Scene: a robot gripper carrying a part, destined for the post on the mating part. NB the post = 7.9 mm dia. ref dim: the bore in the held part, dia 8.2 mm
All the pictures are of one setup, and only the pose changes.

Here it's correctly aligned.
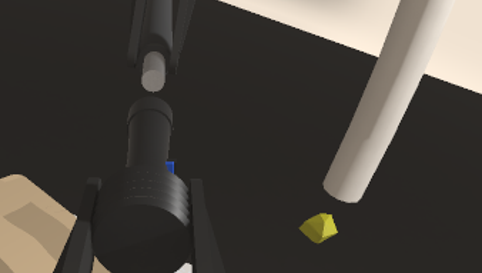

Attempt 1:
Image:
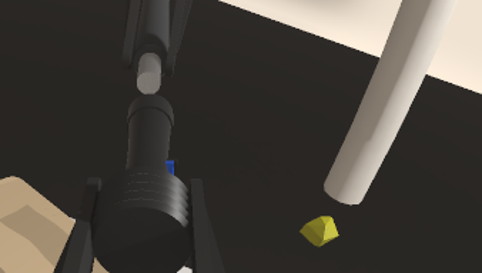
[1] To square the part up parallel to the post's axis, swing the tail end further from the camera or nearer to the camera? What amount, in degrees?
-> Nearer, 1°
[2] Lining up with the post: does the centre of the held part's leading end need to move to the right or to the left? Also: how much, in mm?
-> Left, 1.5 mm
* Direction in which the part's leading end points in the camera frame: [-0.01, -0.57, 0.82]
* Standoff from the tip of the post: 21.6 mm

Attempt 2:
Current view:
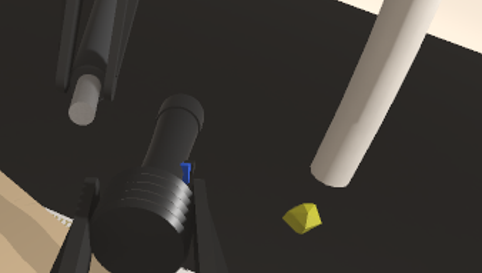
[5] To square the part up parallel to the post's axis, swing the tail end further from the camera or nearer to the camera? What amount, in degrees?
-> Further, 1°
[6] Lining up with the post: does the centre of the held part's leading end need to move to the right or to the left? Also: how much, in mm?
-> Left, 30.1 mm
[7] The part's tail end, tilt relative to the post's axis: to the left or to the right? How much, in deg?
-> Left, 10°
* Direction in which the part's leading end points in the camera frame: [0.16, -0.56, 0.81]
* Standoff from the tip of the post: 1.9 mm

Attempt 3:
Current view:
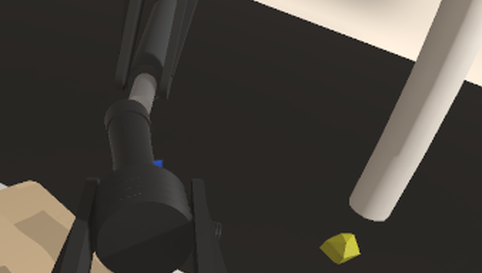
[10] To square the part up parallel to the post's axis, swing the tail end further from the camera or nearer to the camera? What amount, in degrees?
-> Further, 4°
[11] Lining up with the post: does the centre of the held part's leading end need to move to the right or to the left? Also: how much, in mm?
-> Right, 2.4 mm
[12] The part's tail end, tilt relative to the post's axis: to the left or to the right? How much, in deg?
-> Right, 10°
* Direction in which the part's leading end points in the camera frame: [-0.13, -0.53, 0.84]
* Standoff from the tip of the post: 11.8 mm

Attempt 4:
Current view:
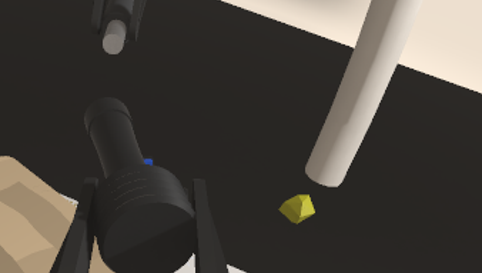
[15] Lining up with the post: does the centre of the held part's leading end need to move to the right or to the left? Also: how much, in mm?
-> Left, 3.8 mm
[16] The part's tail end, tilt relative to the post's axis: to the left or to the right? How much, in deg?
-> Right, 13°
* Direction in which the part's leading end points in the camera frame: [-0.25, -0.54, 0.81]
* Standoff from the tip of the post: 58.4 mm
